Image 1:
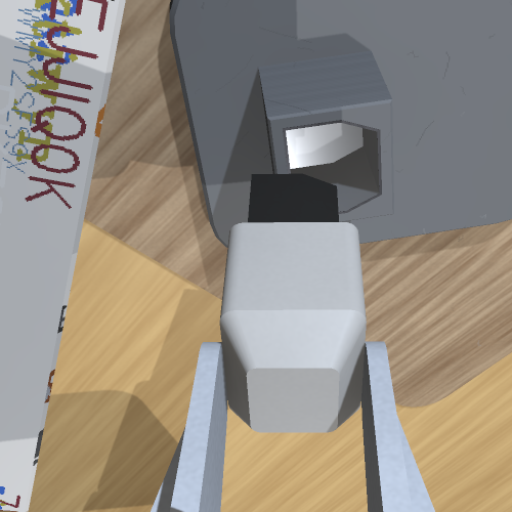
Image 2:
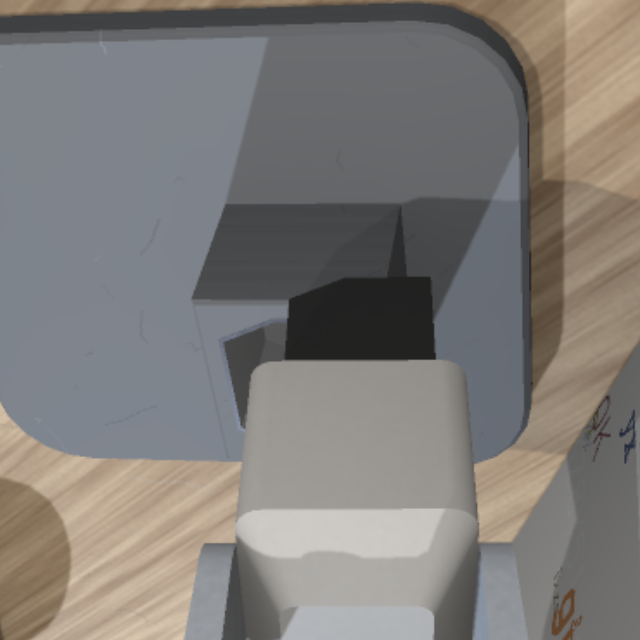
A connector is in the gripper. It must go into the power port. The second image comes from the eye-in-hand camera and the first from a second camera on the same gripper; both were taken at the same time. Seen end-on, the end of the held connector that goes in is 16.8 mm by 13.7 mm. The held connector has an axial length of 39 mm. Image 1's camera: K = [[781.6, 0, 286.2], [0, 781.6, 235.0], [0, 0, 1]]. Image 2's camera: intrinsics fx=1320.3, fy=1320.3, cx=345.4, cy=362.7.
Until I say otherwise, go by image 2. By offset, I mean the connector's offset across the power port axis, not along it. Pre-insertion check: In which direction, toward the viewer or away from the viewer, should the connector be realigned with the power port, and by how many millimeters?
Away from the viewer, 8.7 mm
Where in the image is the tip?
(360, 343)
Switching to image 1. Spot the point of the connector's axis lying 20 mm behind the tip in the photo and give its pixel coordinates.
(294, 298)
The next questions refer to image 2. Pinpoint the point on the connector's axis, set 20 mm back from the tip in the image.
(359, 487)
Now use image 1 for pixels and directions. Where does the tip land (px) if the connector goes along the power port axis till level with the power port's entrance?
(294, 209)
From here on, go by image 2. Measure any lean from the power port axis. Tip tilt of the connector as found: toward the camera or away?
As found, the tip is tilted 3° away from the camera.
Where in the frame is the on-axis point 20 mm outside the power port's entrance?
(264, 529)
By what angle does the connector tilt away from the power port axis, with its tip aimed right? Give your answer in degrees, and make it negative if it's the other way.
-7
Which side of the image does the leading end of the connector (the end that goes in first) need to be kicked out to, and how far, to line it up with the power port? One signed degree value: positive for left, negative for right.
-7°
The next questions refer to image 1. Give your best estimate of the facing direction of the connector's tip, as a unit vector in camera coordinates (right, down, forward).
[0.01, -0.65, 0.76]
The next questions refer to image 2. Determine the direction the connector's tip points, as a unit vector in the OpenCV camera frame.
[0.01, -0.65, 0.76]
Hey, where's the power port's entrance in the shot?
(299, 386)
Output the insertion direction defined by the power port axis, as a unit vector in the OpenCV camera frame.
[0.13, -0.66, 0.74]
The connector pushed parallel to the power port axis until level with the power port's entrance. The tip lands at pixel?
(361, 336)
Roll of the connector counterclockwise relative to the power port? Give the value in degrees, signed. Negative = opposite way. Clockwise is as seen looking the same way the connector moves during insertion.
-5
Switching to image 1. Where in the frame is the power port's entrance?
(334, 169)
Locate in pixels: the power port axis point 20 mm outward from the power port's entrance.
(356, 248)
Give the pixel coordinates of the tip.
(295, 213)
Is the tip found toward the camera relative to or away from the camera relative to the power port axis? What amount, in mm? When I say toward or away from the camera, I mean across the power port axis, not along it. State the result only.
6.1 mm away
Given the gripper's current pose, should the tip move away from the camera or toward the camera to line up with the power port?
Toward
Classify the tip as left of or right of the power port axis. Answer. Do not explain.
Left
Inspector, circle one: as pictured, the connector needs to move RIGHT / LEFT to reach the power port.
Right
